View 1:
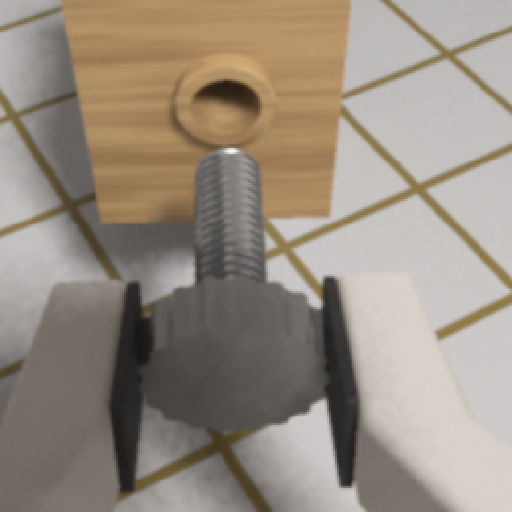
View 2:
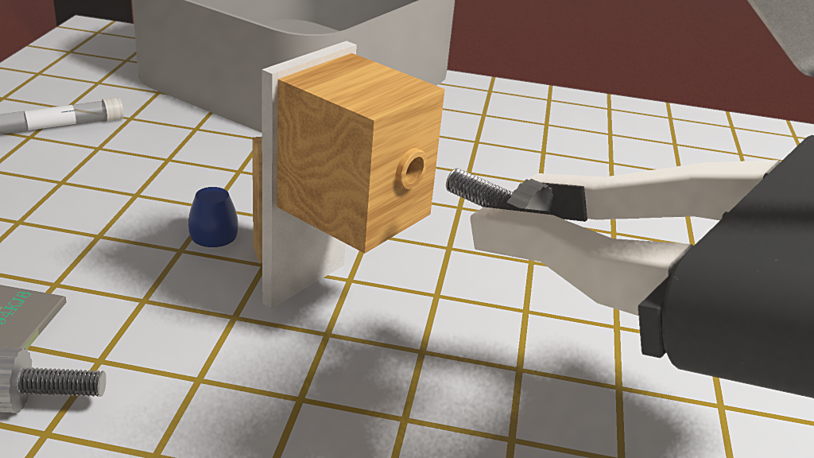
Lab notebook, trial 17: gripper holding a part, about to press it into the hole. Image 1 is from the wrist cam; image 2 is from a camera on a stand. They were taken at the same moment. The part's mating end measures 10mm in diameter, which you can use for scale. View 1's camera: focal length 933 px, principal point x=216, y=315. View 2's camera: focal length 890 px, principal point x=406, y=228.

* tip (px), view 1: x=227, y=171
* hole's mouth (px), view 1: x=225, y=107
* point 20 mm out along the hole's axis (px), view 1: x=227, y=196
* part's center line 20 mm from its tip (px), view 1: x=230, y=276
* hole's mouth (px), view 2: x=414, y=170
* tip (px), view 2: x=452, y=179
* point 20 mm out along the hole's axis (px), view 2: x=455, y=189
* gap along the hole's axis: 18.0 mm
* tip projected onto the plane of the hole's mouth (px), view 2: x=415, y=162
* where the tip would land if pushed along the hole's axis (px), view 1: x=225, y=91

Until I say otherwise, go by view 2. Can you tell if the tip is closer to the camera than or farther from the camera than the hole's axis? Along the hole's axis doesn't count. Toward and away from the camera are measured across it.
closer

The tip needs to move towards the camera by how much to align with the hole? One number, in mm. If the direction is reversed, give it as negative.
-1.8

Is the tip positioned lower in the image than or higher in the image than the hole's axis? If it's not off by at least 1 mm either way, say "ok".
higher

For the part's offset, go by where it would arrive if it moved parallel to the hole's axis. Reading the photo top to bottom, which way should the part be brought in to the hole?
Toward the bottom
